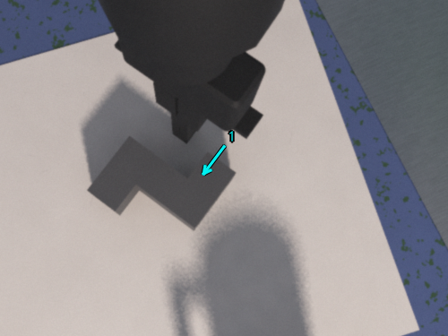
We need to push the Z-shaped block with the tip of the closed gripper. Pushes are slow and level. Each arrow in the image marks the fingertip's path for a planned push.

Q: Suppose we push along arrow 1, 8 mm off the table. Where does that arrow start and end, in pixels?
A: From (224, 146) to (203, 173)

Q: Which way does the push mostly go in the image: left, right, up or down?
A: down

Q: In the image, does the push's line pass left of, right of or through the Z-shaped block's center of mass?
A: Right of it

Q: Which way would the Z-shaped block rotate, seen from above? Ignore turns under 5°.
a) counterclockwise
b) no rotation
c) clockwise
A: c
